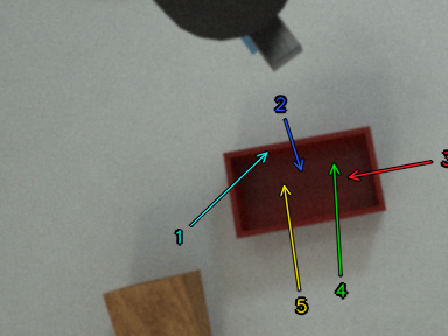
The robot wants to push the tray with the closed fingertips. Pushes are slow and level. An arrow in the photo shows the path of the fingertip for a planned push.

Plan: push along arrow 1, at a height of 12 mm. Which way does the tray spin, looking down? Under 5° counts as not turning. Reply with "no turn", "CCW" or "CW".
CW
